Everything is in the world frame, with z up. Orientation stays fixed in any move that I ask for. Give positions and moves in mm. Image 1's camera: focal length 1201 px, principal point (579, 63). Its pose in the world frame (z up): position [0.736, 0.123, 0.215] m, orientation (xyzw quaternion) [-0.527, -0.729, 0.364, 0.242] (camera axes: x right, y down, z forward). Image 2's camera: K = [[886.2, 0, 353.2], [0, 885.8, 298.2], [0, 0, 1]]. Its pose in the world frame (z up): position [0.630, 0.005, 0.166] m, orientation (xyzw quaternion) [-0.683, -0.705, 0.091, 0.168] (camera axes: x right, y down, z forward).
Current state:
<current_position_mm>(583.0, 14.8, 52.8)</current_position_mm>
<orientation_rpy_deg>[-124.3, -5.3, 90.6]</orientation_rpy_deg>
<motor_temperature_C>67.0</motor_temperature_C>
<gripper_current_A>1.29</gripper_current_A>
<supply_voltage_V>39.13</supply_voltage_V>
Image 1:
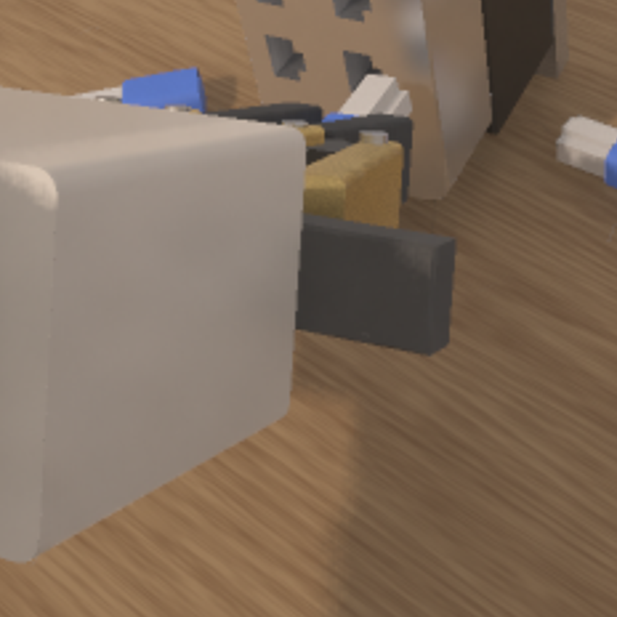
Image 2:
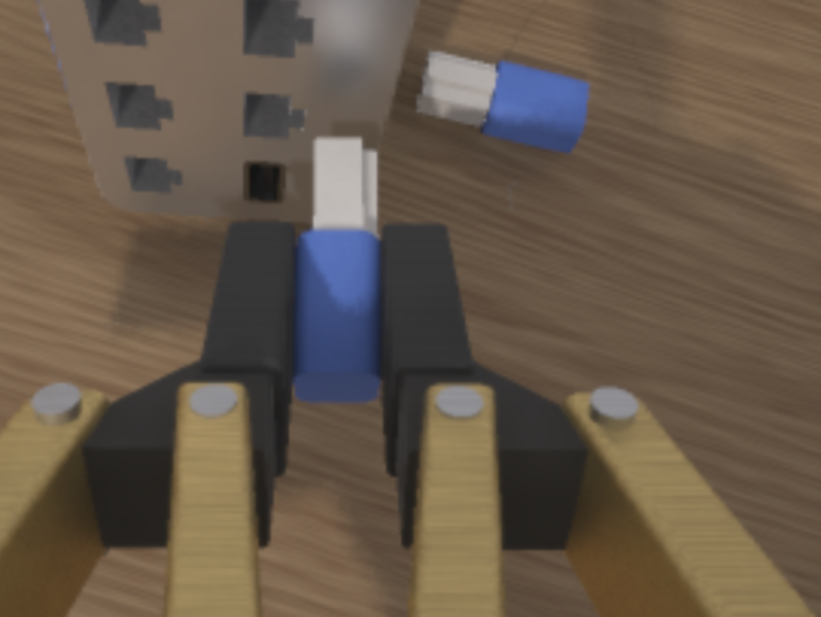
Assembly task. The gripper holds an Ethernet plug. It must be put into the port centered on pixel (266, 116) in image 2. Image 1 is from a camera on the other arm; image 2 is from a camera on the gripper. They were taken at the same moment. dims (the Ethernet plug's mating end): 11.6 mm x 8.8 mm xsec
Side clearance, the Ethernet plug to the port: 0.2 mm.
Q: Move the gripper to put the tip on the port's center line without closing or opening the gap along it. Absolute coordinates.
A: (583.0, 3.9, 50.7)
